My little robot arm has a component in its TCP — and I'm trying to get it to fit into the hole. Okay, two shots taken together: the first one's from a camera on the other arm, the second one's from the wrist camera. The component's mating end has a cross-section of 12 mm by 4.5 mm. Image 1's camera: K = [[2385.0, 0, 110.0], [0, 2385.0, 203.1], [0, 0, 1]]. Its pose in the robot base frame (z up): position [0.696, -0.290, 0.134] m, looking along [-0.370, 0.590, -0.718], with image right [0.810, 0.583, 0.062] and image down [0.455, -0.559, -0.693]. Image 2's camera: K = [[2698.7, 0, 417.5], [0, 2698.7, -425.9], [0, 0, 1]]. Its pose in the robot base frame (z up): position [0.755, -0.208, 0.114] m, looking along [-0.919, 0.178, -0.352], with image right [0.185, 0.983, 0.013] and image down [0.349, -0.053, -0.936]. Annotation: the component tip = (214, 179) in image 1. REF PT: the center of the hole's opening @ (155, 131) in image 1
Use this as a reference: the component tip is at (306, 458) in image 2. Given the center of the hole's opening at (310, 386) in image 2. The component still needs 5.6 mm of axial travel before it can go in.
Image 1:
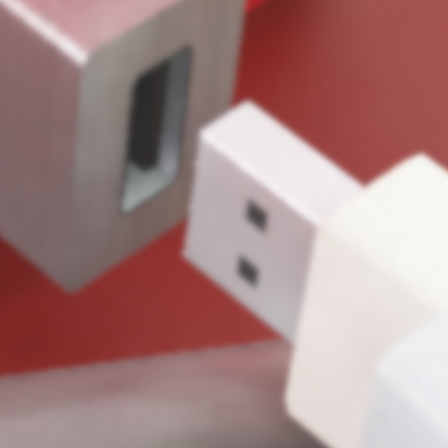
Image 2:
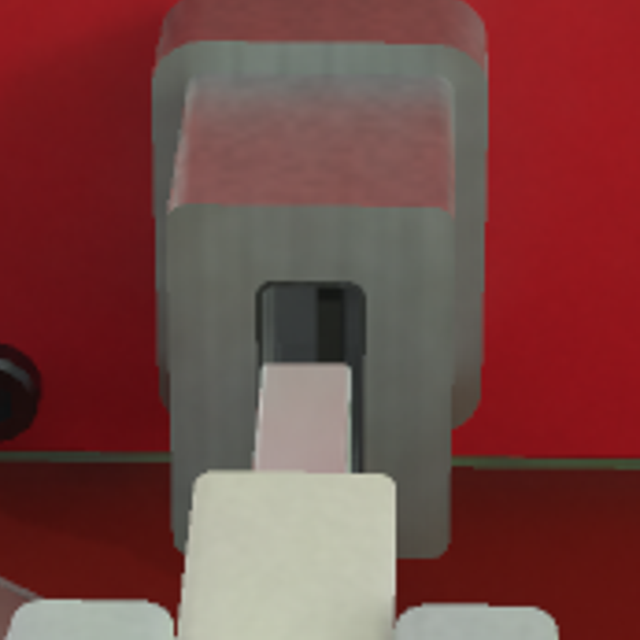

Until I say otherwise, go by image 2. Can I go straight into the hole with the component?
Yes. It's lined up and straight, so slide it straight in.
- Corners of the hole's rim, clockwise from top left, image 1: (134, 79), (190, 46), (175, 180), (122, 214)
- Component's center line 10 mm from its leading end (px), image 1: (324, 265)
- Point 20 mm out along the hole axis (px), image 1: (376, 302)
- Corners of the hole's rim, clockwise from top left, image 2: (262, 286), (359, 287), (357, 483), (263, 482)
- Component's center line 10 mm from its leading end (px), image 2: (298, 596)
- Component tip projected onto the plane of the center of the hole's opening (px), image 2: (310, 389)
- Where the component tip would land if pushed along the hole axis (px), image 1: (155, 133)
